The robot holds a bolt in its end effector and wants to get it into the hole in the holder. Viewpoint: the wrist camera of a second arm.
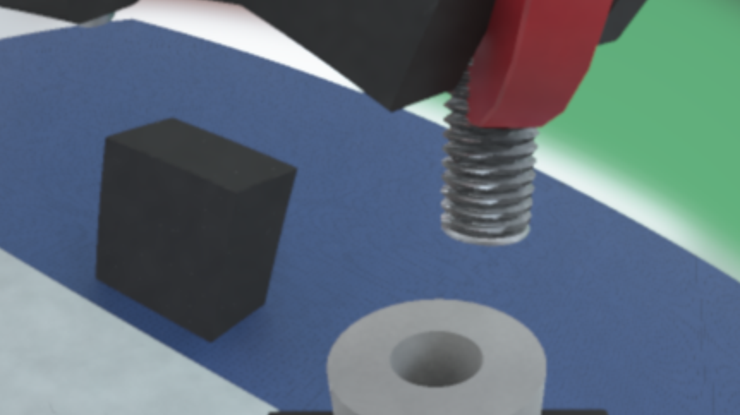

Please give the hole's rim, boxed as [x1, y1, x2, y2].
[389, 331, 483, 387]
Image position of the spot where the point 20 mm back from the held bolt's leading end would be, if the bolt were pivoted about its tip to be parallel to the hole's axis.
(490, 50)
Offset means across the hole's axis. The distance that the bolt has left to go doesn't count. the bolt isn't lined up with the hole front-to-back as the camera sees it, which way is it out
back, away from the camera
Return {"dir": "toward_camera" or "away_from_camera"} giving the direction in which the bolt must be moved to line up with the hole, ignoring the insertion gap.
{"dir": "toward_camera"}
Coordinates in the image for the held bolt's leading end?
(485, 229)
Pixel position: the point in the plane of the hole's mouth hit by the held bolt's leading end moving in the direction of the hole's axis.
(481, 319)
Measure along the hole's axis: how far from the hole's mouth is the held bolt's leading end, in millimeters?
12.1 mm
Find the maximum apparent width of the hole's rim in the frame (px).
94 px
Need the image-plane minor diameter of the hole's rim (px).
56 px
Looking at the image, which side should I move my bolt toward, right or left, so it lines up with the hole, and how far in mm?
Left, 5.2 mm
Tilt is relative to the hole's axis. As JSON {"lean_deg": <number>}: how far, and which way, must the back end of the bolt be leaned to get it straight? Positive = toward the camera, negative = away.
{"lean_deg": 3.4}
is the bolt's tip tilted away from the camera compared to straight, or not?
no
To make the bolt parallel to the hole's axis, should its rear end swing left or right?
Left
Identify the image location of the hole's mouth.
(436, 357)
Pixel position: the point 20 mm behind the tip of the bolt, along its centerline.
(495, 49)
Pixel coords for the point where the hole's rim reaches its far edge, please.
(438, 331)
